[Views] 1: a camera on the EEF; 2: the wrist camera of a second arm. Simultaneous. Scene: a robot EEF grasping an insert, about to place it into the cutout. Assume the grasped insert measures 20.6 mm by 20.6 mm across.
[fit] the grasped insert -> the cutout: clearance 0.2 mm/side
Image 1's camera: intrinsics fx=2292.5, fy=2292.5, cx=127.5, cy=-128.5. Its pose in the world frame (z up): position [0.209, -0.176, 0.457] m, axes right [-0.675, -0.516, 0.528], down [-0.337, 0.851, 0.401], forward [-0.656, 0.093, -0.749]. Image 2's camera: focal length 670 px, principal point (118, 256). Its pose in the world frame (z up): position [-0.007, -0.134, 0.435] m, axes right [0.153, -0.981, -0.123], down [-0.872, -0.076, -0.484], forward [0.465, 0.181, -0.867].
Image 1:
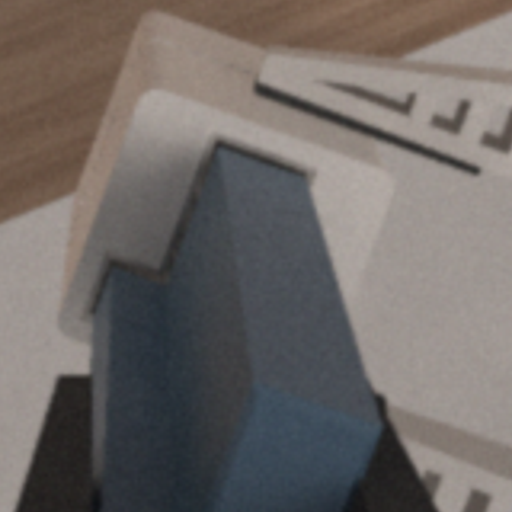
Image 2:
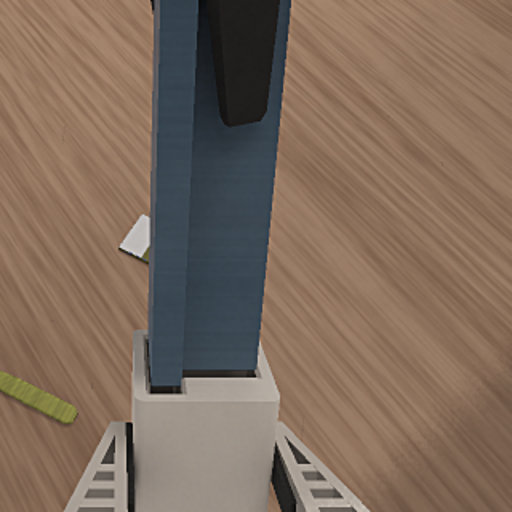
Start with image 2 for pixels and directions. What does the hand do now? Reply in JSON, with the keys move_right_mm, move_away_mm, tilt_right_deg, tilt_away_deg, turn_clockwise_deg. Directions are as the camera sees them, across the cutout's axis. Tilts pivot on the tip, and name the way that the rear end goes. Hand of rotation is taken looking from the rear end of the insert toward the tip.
{"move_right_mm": 0.0, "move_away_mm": 0.1, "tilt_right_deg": 0, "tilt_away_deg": 0, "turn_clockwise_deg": 0}
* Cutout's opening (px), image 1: (225, 254)
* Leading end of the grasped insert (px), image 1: (226, 256)
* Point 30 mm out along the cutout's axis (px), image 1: (237, 348)
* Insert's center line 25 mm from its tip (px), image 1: (236, 333)
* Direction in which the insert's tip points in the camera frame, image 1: [0.01, -0.10, 0.99]
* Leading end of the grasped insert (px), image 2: (200, 359)
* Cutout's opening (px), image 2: (200, 362)
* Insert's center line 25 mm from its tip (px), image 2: (207, 243)
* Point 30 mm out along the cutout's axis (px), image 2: (208, 221)
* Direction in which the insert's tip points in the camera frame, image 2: [0.00, 0.92, 0.39]
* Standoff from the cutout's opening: 0.7 mm
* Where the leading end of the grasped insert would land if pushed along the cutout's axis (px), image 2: (200, 362)
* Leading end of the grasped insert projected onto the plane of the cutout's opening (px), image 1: (225, 254)
